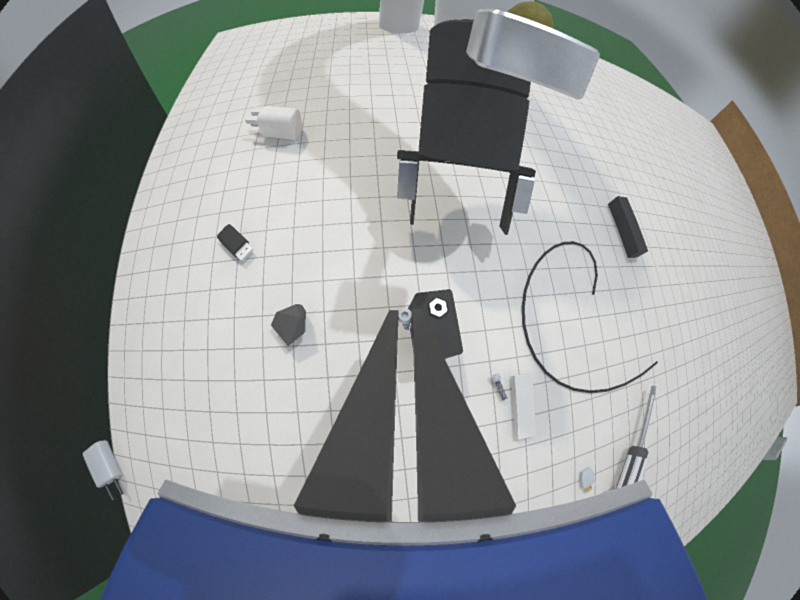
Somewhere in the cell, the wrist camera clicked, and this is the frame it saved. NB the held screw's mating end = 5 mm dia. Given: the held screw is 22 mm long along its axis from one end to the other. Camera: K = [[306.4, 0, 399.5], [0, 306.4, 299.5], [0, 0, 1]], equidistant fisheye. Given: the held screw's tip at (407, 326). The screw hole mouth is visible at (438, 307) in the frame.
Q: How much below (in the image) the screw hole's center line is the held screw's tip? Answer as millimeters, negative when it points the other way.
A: 13.3
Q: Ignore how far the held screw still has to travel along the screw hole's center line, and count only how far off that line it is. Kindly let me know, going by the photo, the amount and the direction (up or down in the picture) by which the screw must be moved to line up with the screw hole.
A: Up, 13.3 mm
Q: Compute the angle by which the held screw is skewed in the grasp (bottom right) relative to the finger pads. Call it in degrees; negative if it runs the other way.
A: 3.7
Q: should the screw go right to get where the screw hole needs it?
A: yes
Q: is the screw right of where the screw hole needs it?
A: no
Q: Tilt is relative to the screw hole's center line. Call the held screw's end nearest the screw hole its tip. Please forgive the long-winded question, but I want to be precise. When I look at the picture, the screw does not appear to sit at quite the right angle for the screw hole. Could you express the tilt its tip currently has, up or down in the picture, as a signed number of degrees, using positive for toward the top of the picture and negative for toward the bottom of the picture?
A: -6.5°
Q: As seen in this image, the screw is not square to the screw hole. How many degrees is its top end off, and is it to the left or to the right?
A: 10.3 degrees, to the left
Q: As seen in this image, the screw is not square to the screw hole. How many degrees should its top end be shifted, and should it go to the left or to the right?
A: 10.3 degrees, to the right
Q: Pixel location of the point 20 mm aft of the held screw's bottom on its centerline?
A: (405, 316)
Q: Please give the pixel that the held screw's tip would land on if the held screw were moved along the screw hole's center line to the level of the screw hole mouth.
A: (406, 327)
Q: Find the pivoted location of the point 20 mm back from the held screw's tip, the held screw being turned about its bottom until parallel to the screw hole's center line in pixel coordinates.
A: (411, 320)
